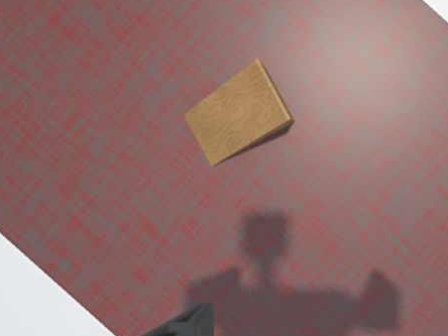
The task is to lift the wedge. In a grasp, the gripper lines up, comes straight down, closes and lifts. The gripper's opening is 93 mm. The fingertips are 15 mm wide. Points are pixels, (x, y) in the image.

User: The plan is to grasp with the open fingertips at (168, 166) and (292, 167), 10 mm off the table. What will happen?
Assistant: It slips out of the fingers as they lift.
